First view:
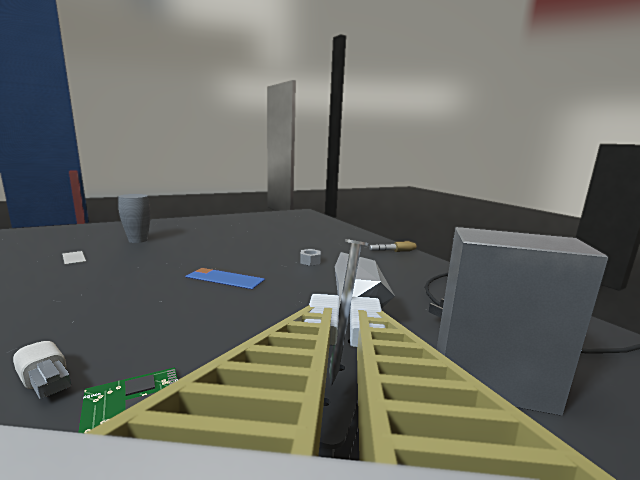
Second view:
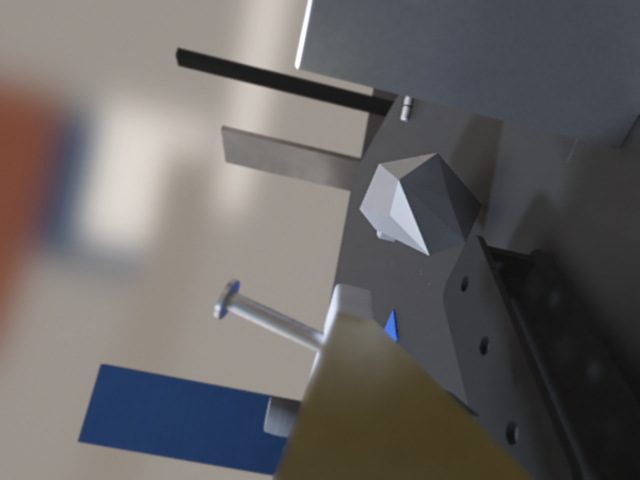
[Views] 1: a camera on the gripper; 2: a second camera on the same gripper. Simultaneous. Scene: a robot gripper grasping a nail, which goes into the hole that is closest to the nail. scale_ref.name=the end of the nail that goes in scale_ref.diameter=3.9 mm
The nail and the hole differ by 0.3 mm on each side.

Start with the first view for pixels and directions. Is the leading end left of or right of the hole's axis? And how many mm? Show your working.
Leading end at (331, 385), hole at (324, 401)
Gap along the axis ≈ 7.7 mm
Pushed straight in, it lands at (330, 402)
Its miss has a component of 5.8 px right
Scale that way ≈ 2.65 px/mm
Offset = 5.8 / 2.65 = 2.2 mm
Final answer: 2.2 mm right

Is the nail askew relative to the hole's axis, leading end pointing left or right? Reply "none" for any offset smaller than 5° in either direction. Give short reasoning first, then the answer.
Leading end at (331, 385)
50 mm back along its center line: (354, 252)
If it were straight, that would be at (338, 257)
The difference has a component of 16.7 px right
At about 2.87 px/mm, that's 16.7 / 2.87 = 5.8 mm
Its rear end leans asin(5.8 / 50) = 7° that way, so its leading end points left
Final answer: Left

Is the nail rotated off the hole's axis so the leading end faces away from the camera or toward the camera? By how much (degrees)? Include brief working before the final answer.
If it were straight, the nail would be seen about 52° from end-on
It's seen about 68° from end-on
Its rear end leans 68 - 52 = 16° away from the camera, so its leading end points toward the camera
Final answer: 16° toward

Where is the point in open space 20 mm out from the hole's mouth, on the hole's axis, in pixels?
(326, 355)

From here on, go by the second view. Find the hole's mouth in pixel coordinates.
(511, 432)

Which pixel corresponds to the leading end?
(478, 416)

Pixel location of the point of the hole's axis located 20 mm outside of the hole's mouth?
(412, 414)

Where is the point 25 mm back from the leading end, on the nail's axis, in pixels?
(357, 359)

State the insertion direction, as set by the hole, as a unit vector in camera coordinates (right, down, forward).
[0.97, 0.21, 0.09]

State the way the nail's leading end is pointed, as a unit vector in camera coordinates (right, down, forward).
[0.91, 0.40, -0.13]

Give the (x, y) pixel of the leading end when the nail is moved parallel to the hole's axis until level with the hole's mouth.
(516, 424)
